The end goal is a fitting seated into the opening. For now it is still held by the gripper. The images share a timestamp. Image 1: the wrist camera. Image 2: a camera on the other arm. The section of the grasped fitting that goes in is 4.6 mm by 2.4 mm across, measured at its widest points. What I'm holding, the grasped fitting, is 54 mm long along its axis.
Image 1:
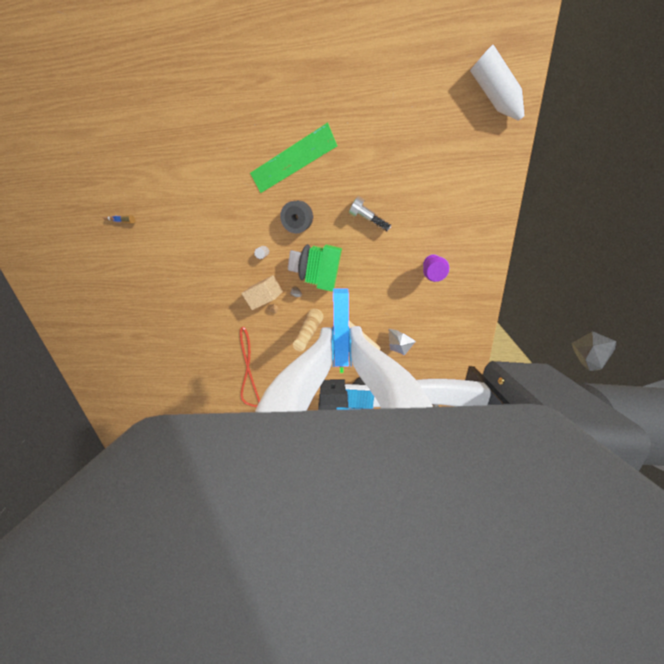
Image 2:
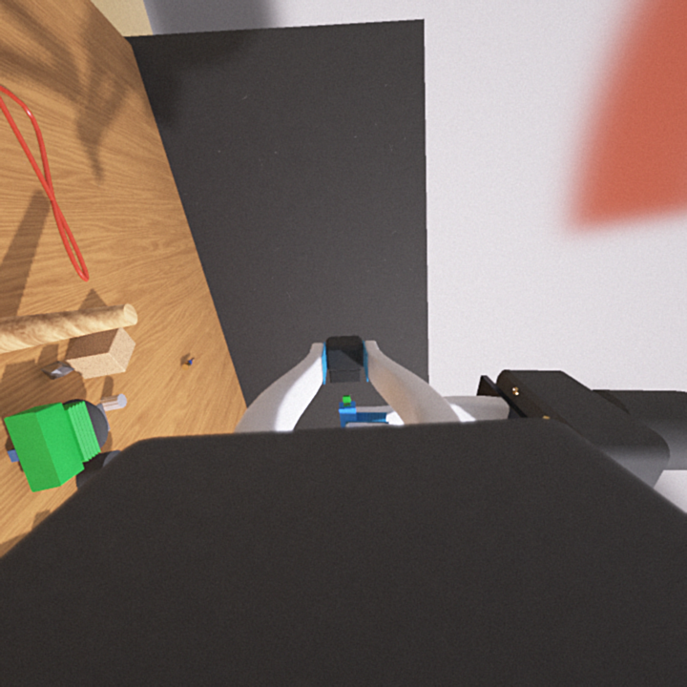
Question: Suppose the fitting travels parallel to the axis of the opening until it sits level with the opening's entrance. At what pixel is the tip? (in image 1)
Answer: (342, 386)
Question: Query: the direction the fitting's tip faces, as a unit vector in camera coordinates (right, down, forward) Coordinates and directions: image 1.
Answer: [0.01, 0.92, 0.40]
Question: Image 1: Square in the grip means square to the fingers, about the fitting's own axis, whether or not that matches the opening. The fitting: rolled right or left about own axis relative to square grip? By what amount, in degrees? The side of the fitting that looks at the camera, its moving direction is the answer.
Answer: Can't tell exactly from this view: probably between 26° left and 8° right. I'd look again from closer, or from another side.
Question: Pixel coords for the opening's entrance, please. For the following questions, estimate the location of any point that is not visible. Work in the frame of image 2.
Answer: (345, 375)
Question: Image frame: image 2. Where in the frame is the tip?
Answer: (346, 395)
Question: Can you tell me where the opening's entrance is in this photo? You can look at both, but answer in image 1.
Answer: (332, 386)
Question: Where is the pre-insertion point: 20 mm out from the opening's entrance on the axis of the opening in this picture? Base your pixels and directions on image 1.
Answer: (331, 359)
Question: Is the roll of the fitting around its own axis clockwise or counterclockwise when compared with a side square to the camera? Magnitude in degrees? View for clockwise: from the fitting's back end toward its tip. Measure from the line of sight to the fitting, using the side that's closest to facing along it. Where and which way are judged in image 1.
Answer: Can't tell exactly from this view: probably between 51° clockwise and 13° counterclockwise. A closer look or another angle would help.
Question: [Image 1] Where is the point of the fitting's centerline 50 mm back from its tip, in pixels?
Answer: (340, 297)
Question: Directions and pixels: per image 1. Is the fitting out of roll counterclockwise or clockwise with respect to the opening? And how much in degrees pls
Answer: Can't tell exactly from this view: probably between 14° clockwise and 21° counterclockwise. I'd look again from closer, or from another side.
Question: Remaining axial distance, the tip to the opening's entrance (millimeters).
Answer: 11.1 mm
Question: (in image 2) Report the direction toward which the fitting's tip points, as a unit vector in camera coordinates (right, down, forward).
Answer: [-0.08, -0.93, -0.36]
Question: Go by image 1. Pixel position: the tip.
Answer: (341, 371)
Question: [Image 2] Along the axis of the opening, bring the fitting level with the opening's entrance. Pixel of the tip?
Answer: (345, 380)
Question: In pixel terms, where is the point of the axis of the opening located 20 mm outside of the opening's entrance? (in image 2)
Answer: (346, 402)
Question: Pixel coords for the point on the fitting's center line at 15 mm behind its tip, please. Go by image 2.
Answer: (348, 416)
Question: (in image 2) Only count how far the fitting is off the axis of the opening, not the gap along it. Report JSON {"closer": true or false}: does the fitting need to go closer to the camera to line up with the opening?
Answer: {"closer": false}
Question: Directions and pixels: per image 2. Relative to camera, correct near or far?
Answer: Far
